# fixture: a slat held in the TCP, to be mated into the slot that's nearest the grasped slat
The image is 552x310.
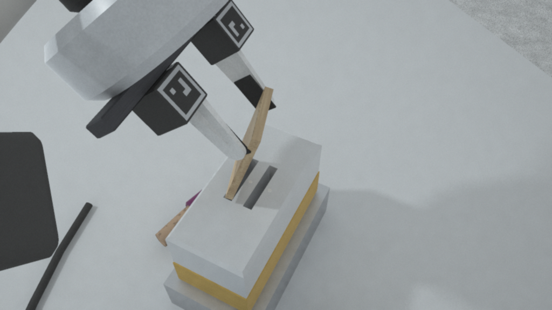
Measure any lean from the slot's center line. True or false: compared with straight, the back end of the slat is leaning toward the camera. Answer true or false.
true
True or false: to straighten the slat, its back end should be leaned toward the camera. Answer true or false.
false
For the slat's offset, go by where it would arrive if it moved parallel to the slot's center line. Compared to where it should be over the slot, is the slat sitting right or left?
left
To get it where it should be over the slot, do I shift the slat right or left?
right
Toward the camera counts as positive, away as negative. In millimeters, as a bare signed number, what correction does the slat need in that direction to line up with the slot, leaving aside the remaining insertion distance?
-1.1
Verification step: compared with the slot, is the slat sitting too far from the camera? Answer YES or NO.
NO
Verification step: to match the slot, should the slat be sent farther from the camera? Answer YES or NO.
YES
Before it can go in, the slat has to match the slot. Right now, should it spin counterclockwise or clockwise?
clockwise
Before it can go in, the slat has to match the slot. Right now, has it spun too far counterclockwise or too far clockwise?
counterclockwise
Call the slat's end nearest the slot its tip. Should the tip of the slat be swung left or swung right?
It should be swung right.
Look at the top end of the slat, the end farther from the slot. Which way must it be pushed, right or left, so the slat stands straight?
Left
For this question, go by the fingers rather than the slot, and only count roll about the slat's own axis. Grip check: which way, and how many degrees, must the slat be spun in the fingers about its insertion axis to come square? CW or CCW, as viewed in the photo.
CW 12°
